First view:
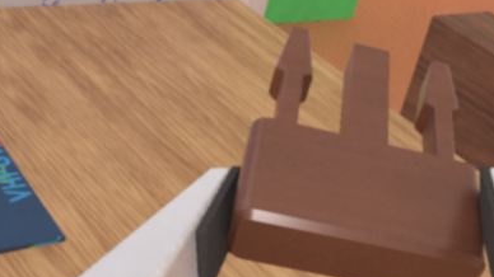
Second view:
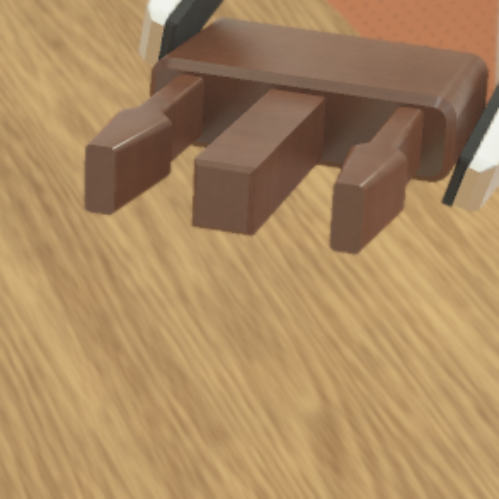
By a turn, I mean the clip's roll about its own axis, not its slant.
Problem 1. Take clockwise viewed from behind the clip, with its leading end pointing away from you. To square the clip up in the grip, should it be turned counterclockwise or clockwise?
counterclockwise
